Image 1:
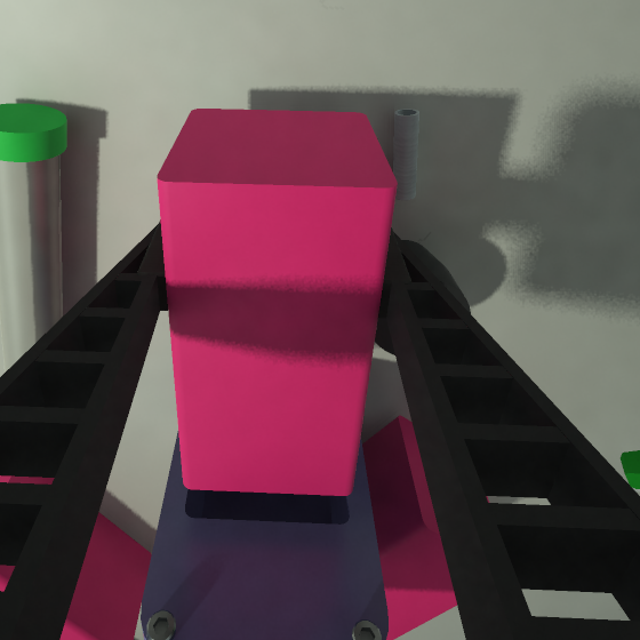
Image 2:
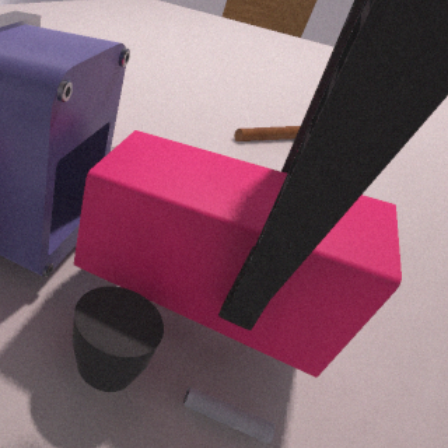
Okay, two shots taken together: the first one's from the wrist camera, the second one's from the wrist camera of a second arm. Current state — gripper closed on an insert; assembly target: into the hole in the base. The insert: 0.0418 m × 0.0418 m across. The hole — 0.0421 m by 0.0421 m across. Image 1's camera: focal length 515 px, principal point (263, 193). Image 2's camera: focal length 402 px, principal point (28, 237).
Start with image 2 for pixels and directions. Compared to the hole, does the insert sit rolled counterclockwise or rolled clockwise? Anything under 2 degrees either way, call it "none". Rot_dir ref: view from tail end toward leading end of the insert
none
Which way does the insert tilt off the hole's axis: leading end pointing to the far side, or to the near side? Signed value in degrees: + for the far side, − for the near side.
0
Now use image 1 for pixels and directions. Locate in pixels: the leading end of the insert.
(269, 420)
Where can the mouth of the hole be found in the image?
(268, 446)
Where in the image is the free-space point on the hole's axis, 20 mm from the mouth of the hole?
(270, 396)
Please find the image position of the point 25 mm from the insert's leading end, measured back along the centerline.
(271, 351)
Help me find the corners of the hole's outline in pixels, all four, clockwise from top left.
(205, 386), (335, 391), (350, 524), (183, 517)
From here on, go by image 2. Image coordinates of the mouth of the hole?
(79, 188)
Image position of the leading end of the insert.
(105, 197)
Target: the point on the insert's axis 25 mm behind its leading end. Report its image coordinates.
(168, 221)
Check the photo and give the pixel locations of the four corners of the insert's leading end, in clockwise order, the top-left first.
(87, 172), (137, 128), (117, 215), (72, 267)
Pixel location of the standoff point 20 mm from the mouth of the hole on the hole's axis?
(126, 206)
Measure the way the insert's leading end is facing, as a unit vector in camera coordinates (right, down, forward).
[-0.83, -0.38, 0.41]
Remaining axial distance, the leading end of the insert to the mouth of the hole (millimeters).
11.1 mm
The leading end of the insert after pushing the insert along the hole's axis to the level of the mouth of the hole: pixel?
(79, 188)
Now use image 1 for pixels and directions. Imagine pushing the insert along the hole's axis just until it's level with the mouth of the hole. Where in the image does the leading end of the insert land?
(268, 447)
